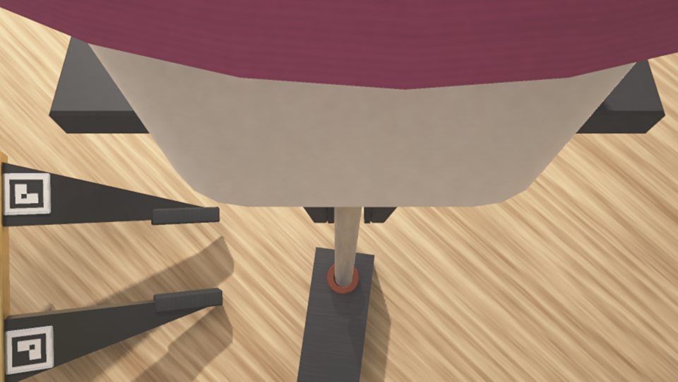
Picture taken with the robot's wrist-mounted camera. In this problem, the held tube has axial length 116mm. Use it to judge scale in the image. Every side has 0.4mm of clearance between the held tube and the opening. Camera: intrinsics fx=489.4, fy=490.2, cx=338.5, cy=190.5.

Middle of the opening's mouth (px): [343, 277]
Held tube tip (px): [343, 278]
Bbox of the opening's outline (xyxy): [333, 268, 352, 287]
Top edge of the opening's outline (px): [343, 268]
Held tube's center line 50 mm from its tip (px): [345, 245]
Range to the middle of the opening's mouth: 22.4 cm
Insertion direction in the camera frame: [0.01, 0.17, 0.98]
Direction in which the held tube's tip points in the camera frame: [-0.01, 0.38, 0.92]
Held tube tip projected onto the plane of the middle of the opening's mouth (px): [343, 278]
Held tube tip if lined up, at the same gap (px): [343, 277]

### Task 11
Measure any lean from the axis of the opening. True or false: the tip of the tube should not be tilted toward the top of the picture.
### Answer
False

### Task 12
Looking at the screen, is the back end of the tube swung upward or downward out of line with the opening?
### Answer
upward
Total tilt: 13°
